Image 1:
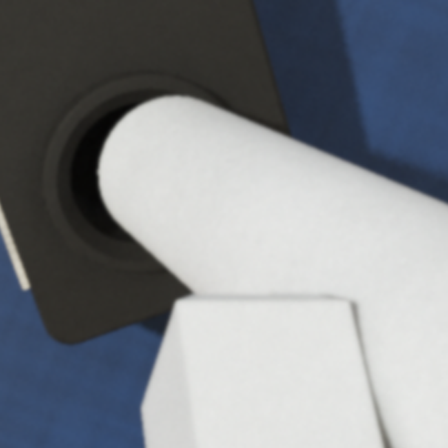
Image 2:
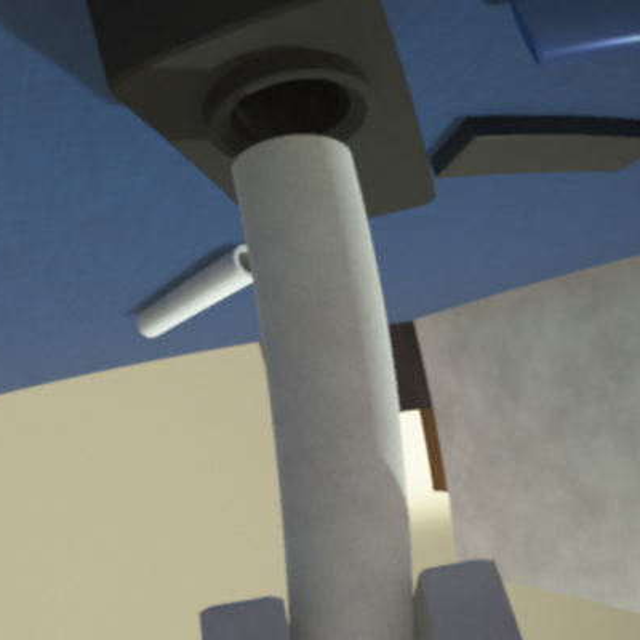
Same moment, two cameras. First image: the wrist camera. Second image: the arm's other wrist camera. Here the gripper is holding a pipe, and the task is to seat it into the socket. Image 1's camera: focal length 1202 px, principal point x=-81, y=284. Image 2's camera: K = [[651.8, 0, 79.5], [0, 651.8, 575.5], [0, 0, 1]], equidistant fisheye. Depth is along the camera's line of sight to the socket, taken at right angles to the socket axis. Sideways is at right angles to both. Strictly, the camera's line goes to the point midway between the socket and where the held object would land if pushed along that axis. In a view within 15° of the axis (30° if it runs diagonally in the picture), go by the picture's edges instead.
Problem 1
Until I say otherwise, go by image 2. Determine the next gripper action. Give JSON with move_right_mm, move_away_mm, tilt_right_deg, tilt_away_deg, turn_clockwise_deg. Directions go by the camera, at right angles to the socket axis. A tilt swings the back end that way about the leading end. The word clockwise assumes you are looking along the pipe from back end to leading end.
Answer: {"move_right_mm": 2.3, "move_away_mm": -1.9, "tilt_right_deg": 4, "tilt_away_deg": -2, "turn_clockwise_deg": 0}
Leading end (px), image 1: x=171, y=170
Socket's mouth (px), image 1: x=144, y=177
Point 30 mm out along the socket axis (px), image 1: x=204, y=245
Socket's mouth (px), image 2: x=294, y=122
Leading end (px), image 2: x=291, y=164
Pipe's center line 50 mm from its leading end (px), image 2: x=344, y=501
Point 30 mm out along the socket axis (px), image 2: x=348, y=306
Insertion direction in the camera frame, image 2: [-0.16, -0.99, -0.06]
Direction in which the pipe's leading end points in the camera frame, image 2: [-0.11, -0.99, -0.11]
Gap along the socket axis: 6.0 mm
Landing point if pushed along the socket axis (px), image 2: x=281, y=132
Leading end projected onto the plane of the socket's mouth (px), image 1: x=160, y=159
